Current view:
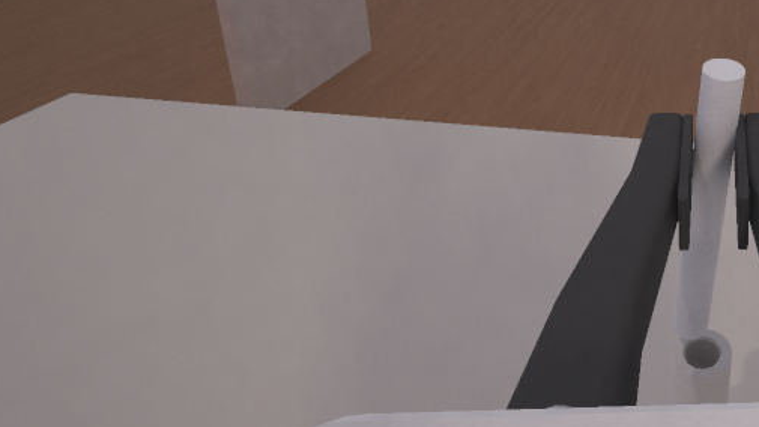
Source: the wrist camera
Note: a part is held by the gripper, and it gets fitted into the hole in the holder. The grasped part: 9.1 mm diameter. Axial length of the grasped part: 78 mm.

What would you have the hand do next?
Tilt the part's tail end 3 degrees left and 7 degrees away from the camera, pivoting on its leading end. Move the part 3.5 mm right and 3.3 mm towards the camera. Then push it straight in.
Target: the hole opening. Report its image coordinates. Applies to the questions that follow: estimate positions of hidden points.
(702, 352)
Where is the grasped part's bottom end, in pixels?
(690, 324)
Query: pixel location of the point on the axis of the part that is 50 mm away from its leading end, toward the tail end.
(710, 174)
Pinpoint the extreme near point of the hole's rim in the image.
(701, 367)
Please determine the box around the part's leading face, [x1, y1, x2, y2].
[673, 309, 708, 339]
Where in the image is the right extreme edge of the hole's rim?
(720, 352)
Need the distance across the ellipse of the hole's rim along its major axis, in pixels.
36 px
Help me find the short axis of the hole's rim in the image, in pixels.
29 px
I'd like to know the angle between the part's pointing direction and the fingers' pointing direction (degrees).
89 degrees
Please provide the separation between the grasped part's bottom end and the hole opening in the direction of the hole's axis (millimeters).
5.9 mm
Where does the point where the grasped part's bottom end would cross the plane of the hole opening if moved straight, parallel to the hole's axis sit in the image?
(689, 341)
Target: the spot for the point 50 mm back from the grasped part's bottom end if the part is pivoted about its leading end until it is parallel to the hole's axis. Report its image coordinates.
(700, 159)
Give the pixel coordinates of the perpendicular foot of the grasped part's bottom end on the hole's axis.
(703, 334)
